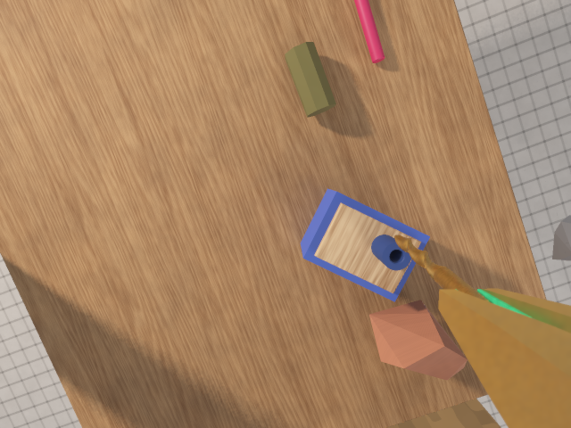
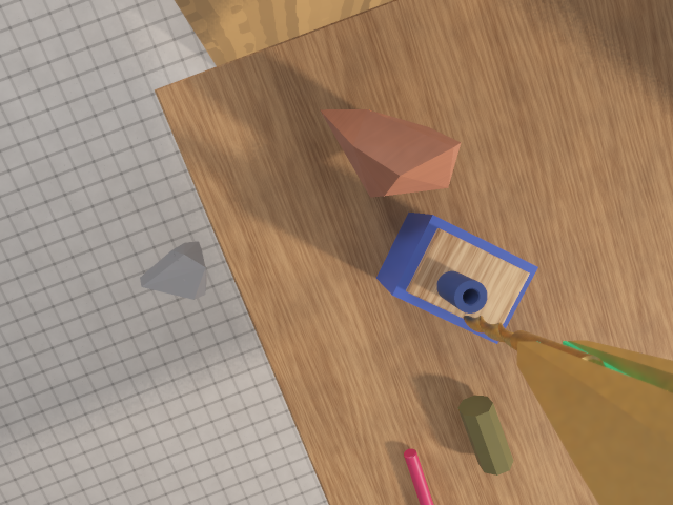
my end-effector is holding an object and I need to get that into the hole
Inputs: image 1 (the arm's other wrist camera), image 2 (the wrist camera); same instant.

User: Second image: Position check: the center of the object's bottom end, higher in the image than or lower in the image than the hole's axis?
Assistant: lower
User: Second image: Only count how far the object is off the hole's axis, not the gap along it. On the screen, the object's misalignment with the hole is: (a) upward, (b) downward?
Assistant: (b) downward
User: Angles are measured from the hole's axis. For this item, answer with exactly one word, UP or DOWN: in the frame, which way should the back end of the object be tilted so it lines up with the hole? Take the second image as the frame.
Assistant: DOWN
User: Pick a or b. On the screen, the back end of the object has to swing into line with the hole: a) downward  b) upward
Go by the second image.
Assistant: a
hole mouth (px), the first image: (396, 256)
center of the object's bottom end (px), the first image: (400, 238)
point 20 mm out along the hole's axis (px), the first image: (406, 263)
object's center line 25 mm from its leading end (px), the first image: (414, 251)
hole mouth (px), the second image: (471, 296)
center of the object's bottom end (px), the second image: (470, 320)
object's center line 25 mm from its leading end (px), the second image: (487, 327)
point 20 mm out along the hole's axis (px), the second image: (486, 305)
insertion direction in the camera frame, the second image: [-0.06, -0.12, 0.99]
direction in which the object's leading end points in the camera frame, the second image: [-0.02, 0.02, 1.00]
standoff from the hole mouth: 2.9 mm
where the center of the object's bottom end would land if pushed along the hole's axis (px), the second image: (468, 318)
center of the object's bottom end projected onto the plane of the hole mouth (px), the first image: (398, 237)
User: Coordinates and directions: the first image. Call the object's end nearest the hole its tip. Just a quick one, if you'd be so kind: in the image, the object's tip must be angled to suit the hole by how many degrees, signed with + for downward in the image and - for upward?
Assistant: +8°
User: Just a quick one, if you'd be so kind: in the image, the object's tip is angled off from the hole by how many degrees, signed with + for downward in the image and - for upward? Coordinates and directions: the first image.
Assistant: -8°
